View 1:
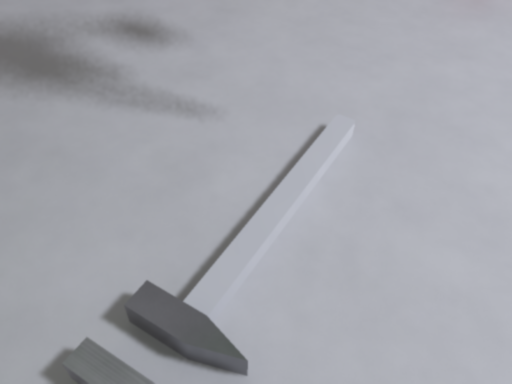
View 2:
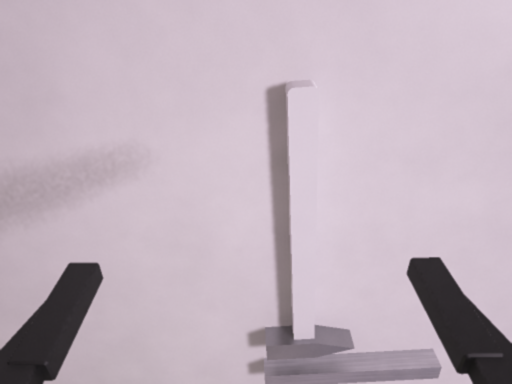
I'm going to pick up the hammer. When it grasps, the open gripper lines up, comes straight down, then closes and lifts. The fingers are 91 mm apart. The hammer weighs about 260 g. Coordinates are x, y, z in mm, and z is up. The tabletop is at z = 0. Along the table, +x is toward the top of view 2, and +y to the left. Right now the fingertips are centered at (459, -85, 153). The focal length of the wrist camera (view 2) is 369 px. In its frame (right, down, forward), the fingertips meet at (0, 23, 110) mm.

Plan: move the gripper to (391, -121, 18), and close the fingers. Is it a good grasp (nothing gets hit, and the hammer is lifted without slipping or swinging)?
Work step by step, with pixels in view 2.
Open fingertips: (240, 209) and (368, 207)
Their height above the table: 18 mm
Way in: clear.
Between the pads: nothing. They close 2 mm short of it.
Answer: No.
